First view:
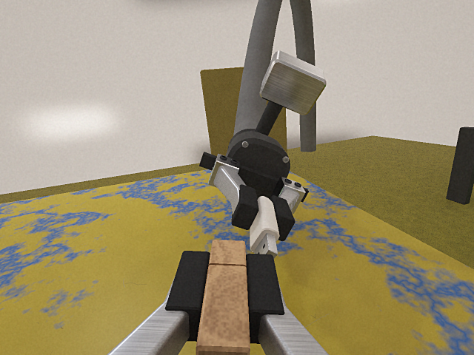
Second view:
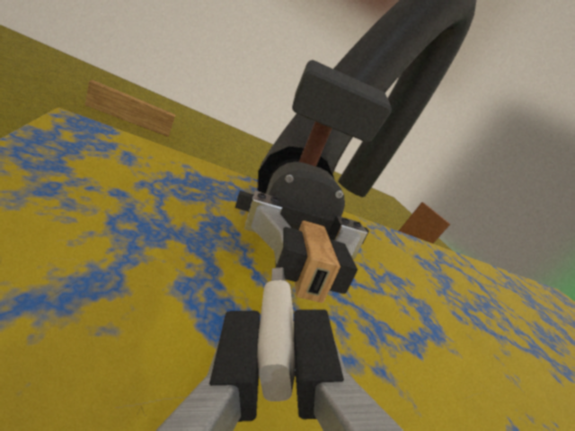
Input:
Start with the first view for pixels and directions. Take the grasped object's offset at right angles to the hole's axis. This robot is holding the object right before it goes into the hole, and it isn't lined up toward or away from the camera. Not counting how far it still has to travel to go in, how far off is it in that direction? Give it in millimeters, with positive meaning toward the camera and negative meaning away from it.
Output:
-4 mm
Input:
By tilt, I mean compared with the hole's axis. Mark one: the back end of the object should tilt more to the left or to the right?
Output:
left
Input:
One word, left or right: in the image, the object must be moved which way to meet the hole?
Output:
left
